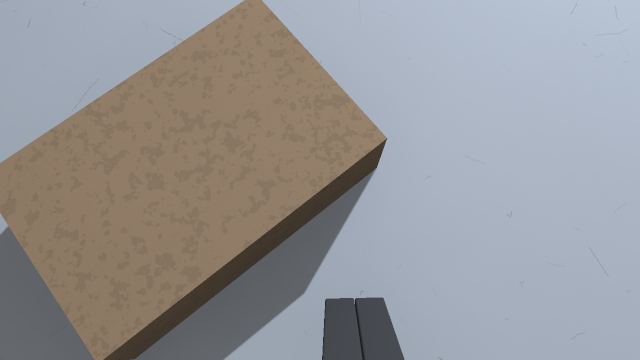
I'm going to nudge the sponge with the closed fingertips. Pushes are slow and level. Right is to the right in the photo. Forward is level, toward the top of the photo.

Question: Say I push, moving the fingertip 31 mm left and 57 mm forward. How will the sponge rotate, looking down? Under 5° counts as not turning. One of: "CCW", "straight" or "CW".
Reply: CCW
